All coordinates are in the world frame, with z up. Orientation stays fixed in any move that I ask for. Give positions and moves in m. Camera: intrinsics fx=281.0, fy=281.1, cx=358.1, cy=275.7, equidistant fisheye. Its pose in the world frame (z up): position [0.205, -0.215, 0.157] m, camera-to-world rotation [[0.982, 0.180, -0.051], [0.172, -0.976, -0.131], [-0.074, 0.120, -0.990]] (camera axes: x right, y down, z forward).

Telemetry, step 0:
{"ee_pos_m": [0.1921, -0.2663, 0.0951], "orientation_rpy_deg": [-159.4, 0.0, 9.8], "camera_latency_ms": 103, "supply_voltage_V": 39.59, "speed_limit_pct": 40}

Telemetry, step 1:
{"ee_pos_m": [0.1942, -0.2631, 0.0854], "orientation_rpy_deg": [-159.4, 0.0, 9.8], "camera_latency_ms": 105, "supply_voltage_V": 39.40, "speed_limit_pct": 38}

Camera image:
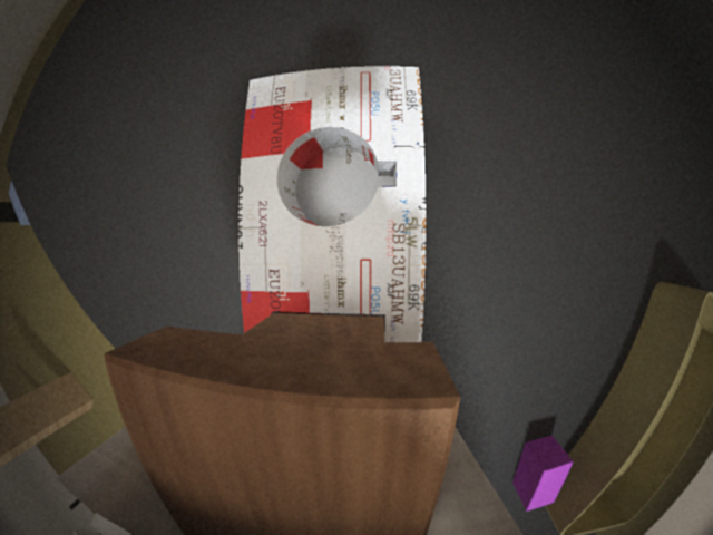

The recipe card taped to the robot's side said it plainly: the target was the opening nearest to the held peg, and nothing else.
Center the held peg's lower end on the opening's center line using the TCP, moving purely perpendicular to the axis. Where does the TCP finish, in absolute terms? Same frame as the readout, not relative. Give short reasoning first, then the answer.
Now at [0.1942, -0.2631, 0.0854]
Move by [0.0001, 0.0002, 0.0000]
x: 0.1942 + 0.0001 = 0.1943
y: -0.2631 + 0.0002 = -0.2629
z: 0.0854 + 0.0000 = 0.0854
So: [0.1943, -0.2629, 0.0854]
